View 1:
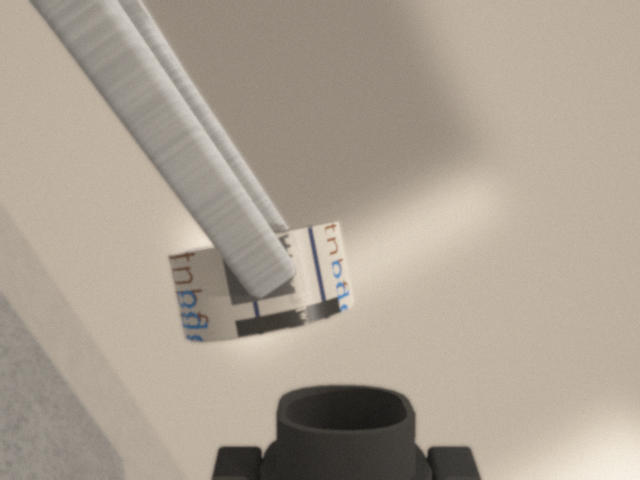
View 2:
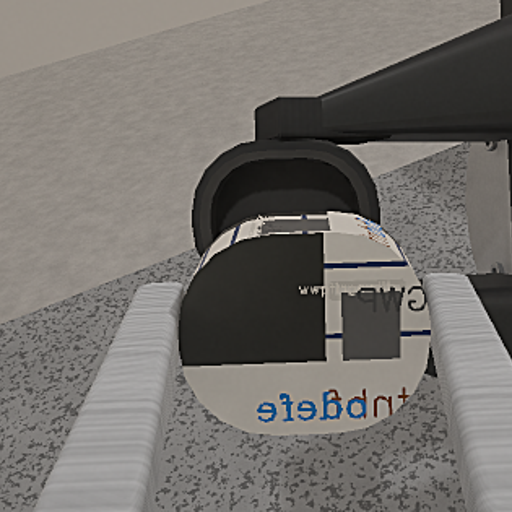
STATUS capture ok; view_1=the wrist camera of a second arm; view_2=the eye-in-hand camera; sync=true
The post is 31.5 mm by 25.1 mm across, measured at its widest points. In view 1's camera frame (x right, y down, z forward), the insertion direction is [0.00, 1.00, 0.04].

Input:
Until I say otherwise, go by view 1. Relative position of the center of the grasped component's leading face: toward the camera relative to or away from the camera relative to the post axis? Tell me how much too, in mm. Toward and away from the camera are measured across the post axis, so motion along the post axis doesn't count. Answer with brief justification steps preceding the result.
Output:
Leading end at [272, 316], post at [344, 406]
Gap along the axis ≈ 17.2 mm
Pushed straight on, it lands at [272, 411]
Its miss has a component of 4.6 px toward the camera
Scale that way ≈ 1.59 px/mm
Offset = 4.6 / 1.59 = 2.9 mm
So: toward, 2.9 mm
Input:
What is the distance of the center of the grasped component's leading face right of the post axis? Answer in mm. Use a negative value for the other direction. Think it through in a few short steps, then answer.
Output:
Leading end at [272, 316], post at [344, 406]
Gap along the axis ≈ 17.2 mm
Pushed straight on, it lands at [272, 411]
Its miss has a component of 72.5 px left
Scale that way ≈ 5.44 px/mm
Offset = 72.5 / 5.44 = 13.3 mm
So: -13.3
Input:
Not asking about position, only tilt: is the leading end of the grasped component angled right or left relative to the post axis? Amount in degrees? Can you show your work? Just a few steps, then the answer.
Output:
Leading end at [272, 316]
10 mm back along its center line: [261, 262]
If it were straight, that would be at [271, 261]
The difference has a component of 10.6 px left
At about 5.57 px/mm, that's 10.6 / 5.57 = 1.9 mm
Its back end leans asin(1.9 / 10) = 11° that way, so its leading end points right
So: right, 11 degrees
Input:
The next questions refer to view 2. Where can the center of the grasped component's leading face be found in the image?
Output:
[304, 302]
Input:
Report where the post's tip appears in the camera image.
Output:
[285, 217]
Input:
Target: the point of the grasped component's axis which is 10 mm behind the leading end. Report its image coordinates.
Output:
[304, 323]
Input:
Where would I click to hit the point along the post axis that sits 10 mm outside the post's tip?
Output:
[284, 219]
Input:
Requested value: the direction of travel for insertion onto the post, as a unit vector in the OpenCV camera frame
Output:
[-0.04, 0.10, 0.99]
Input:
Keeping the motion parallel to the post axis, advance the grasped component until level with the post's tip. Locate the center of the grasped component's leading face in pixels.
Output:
[304, 290]
